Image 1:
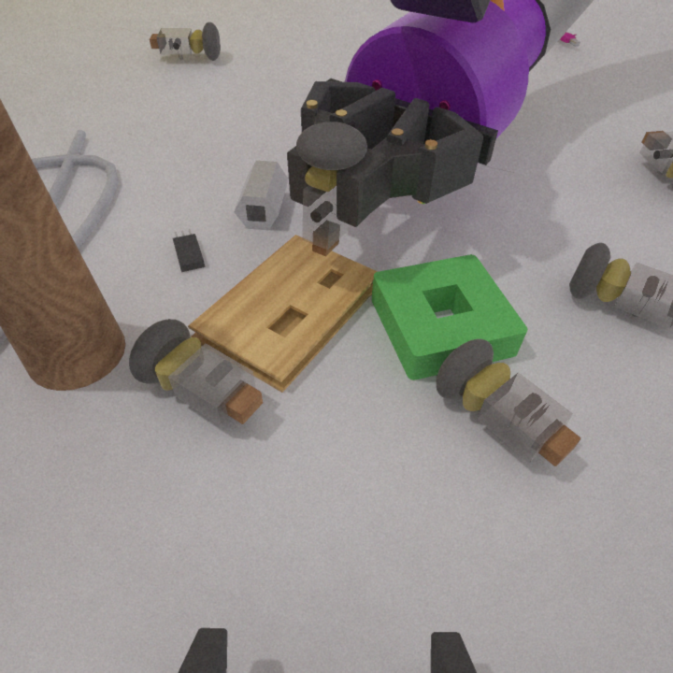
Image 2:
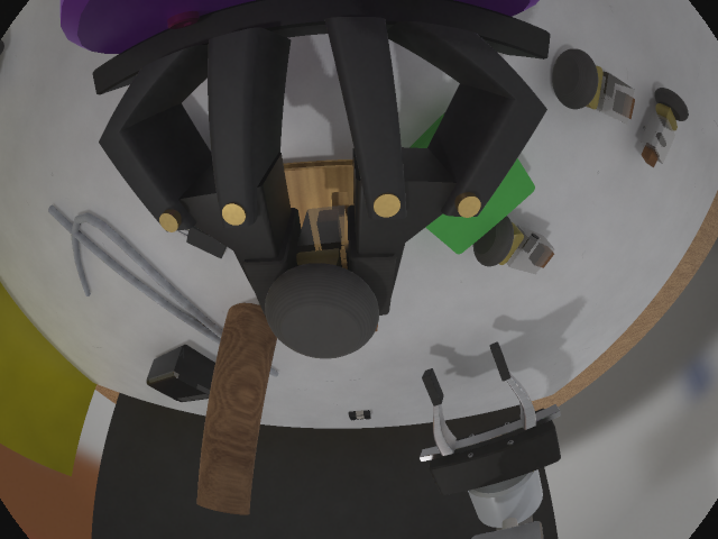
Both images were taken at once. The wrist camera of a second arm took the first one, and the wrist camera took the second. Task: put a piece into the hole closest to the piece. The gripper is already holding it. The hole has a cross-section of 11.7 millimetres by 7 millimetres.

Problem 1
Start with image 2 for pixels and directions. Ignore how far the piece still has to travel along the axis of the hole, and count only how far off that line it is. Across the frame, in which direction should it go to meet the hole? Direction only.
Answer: right
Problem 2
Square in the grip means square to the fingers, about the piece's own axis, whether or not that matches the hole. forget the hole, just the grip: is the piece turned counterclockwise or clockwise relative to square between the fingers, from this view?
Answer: counterclockwise
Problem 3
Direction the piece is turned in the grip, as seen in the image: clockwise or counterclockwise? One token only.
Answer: counterclockwise
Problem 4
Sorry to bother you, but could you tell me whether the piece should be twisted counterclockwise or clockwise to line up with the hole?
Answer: Clockwise
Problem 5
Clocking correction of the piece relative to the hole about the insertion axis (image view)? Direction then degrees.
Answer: CW 4 deg
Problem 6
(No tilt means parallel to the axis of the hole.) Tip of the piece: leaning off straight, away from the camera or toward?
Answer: Away
